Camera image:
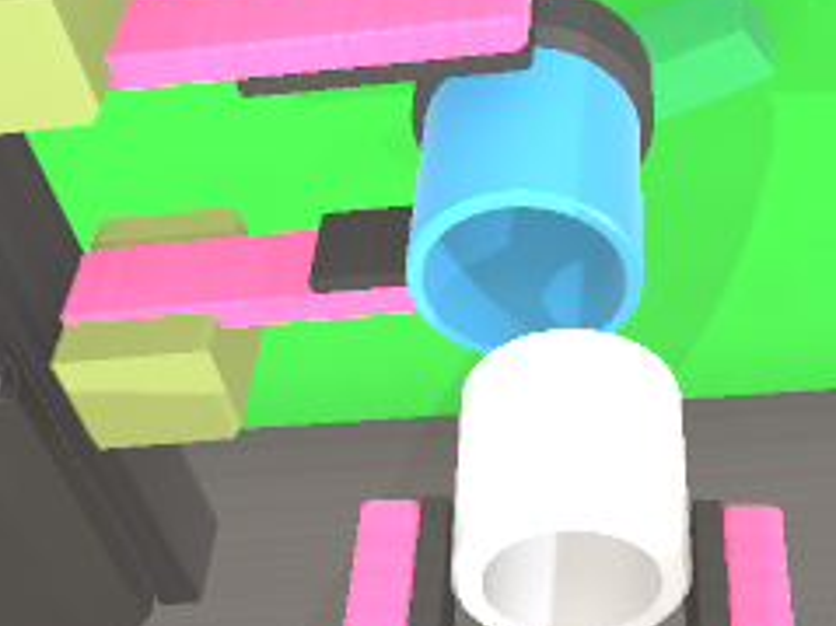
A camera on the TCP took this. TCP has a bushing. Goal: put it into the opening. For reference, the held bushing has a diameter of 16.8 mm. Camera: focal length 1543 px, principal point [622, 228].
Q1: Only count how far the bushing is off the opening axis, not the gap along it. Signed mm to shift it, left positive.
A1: 4.3 mm
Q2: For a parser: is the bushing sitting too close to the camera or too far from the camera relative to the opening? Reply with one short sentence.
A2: It is too close to the camera.
